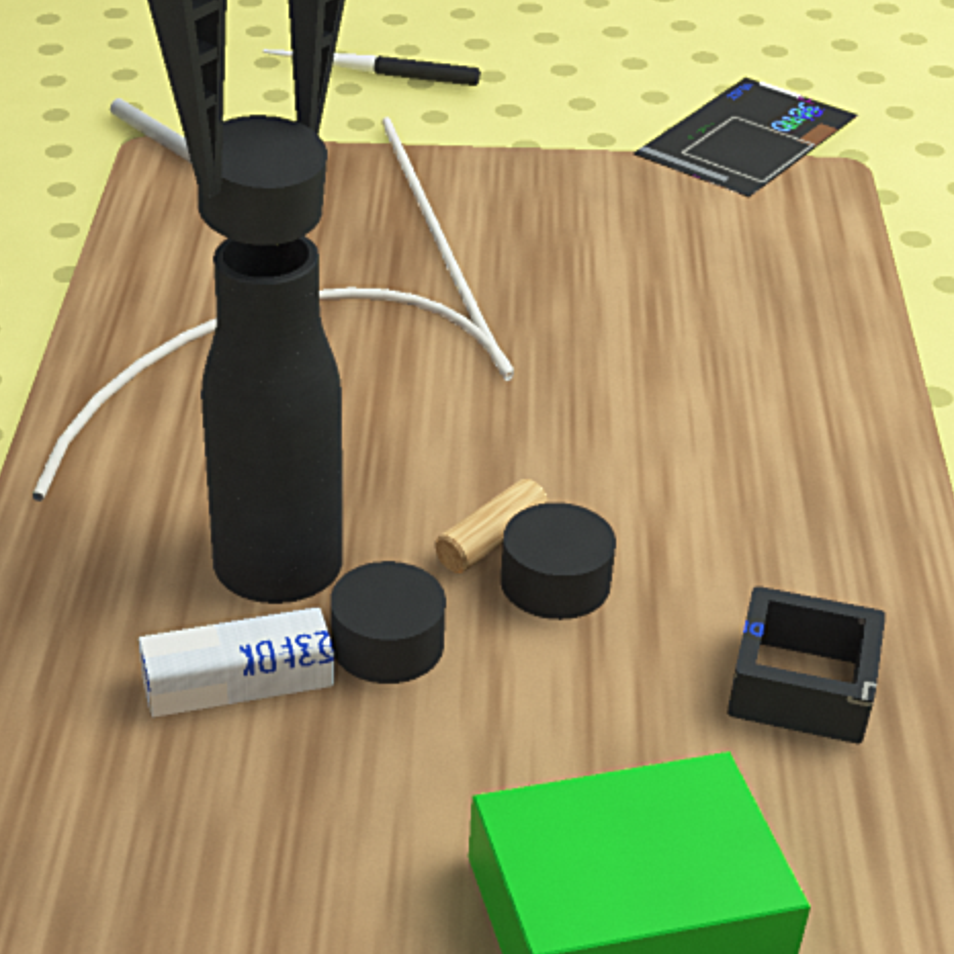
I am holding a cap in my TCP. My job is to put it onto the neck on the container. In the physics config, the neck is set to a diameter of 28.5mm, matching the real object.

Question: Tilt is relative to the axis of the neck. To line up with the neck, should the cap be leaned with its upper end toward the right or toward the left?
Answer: Its upper end should be leaned toward the left.

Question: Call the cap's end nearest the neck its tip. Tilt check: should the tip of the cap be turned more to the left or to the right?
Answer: right

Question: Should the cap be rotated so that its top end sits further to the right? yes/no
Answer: no

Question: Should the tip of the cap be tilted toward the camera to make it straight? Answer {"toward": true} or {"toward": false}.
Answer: {"toward": true}

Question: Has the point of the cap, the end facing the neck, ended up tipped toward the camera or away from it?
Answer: Away from it

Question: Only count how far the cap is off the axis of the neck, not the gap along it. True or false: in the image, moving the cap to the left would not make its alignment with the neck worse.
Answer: False
